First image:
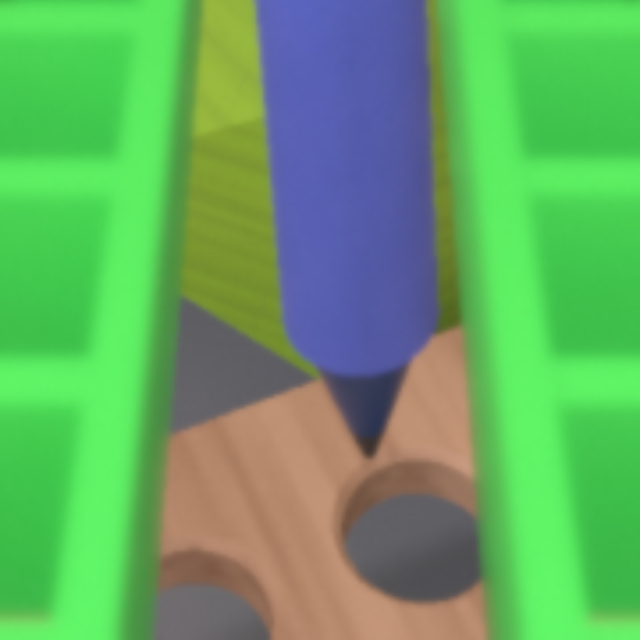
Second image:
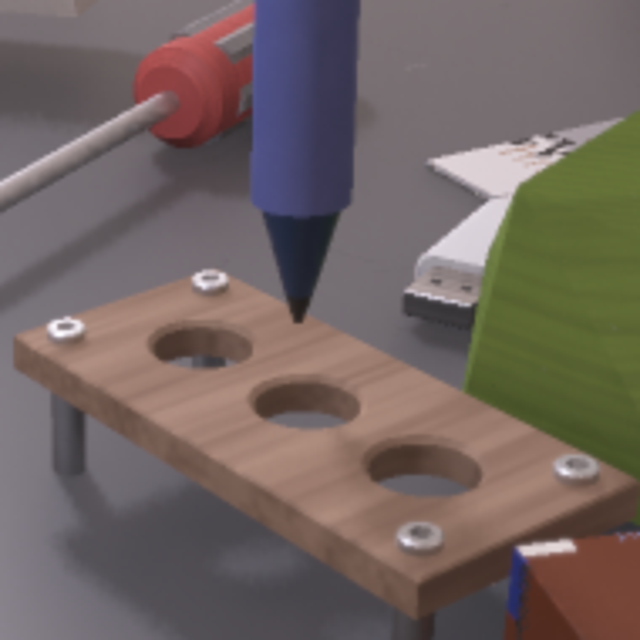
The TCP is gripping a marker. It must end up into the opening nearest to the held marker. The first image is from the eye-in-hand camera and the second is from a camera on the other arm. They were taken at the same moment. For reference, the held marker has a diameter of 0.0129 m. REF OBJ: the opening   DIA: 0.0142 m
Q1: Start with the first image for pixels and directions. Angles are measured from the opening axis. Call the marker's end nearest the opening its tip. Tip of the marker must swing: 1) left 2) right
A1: 1

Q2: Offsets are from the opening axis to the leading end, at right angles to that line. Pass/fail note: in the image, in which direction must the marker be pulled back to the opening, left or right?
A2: Right

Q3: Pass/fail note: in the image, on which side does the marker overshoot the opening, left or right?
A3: Left
